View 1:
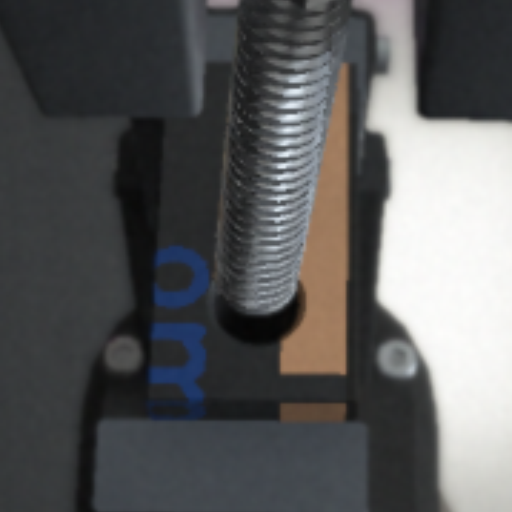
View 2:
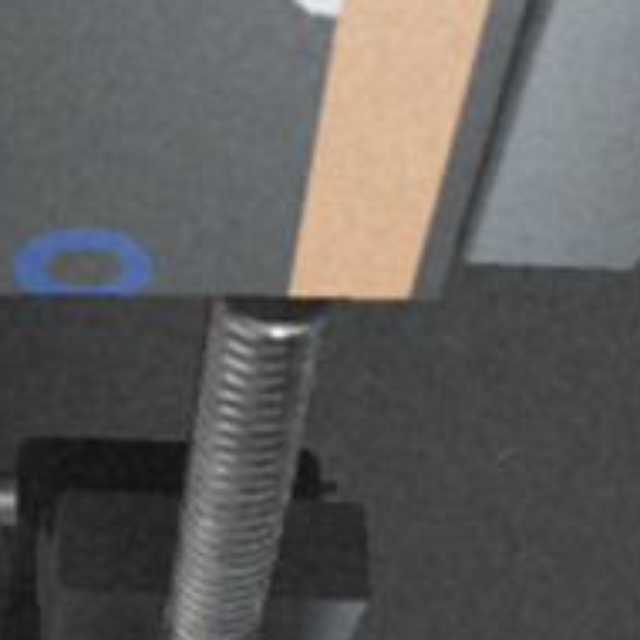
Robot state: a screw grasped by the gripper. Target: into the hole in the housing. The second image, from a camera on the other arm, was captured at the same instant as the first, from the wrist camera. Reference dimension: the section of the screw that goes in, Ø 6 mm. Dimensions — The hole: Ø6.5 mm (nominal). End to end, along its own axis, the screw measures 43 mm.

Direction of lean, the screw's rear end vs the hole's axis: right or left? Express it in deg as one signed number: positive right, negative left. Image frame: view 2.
-1
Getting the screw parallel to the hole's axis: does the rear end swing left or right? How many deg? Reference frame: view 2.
Right, 1 deg
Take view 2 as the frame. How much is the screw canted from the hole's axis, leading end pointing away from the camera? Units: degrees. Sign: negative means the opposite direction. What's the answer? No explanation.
5
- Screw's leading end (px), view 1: [255, 279]
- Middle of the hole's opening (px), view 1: [256, 302]
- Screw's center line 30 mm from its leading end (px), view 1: [292, 19]
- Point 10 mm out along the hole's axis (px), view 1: [253, 241]
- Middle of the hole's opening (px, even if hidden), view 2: [232, 151]
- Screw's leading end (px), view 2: [274, 281]
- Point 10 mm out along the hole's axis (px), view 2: [216, 285]
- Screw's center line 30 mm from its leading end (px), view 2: [215, 603]
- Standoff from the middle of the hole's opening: 9 mm
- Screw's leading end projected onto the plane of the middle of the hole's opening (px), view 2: [294, 156]
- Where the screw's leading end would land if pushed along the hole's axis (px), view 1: [258, 334]
